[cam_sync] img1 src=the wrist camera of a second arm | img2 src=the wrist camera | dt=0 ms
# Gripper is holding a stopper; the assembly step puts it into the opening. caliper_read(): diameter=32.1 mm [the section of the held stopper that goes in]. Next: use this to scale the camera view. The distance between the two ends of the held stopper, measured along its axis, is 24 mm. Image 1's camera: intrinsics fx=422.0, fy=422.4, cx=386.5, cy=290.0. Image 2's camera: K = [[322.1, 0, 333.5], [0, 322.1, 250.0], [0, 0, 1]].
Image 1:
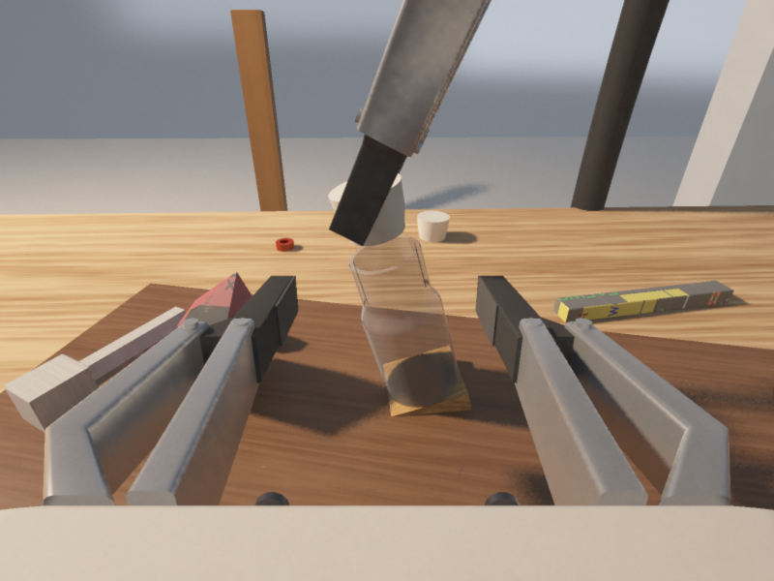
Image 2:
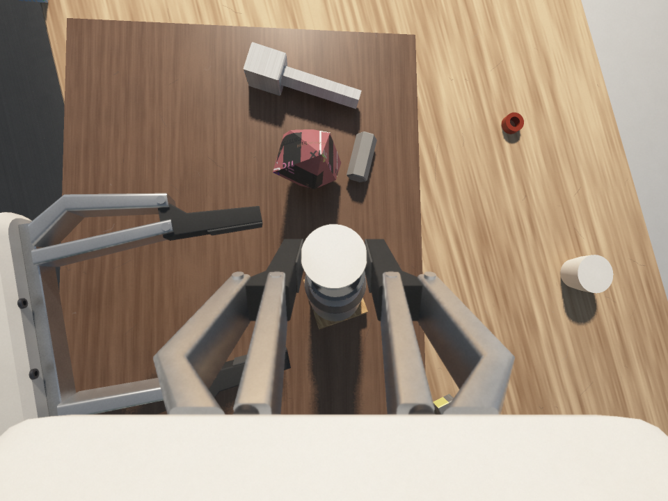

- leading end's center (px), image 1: (377, 232)
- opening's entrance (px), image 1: (384, 253)
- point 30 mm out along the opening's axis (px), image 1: (366, 197)
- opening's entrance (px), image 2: (335, 270)
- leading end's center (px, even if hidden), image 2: (333, 266)
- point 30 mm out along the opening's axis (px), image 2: (335, 257)
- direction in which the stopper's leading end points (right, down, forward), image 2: [-0.01, 0.29, 0.96]
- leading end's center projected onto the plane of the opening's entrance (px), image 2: (333, 271)
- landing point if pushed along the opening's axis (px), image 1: (384, 254)
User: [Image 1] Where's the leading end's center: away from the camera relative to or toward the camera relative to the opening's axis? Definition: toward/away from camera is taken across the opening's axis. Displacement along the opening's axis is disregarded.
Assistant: toward
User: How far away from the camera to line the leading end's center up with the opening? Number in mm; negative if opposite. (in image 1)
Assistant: 1
